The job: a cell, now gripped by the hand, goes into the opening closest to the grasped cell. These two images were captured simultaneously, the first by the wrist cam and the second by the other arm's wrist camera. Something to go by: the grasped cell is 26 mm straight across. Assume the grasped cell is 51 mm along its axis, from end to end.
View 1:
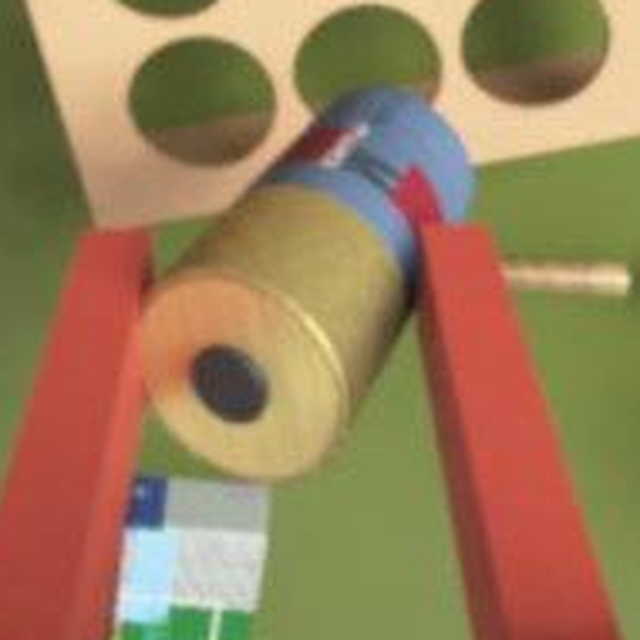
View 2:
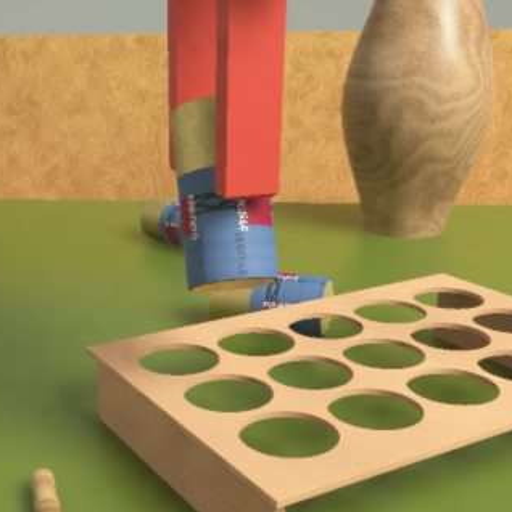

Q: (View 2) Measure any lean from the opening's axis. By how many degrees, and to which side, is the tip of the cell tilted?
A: 7° to the right
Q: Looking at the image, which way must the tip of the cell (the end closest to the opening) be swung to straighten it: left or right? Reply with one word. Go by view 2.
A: left
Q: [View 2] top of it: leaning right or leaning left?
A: left
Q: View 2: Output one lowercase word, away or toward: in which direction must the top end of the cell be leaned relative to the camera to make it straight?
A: toward
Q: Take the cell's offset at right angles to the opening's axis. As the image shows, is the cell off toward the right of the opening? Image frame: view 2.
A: Yes
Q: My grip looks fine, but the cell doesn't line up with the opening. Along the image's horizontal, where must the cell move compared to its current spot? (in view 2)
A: To the left of it.
